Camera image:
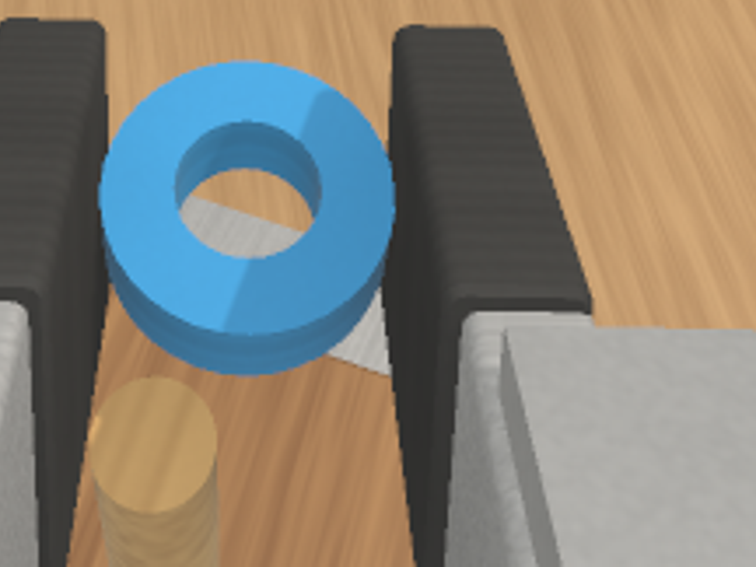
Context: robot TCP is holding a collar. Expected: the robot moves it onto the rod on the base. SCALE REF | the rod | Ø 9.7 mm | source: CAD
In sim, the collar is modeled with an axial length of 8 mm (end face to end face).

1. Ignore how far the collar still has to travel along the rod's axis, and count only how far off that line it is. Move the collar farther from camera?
No

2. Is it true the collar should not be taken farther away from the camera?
Yes

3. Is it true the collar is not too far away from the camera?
No

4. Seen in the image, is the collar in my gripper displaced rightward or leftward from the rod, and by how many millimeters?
Rightward, 7.8 mm
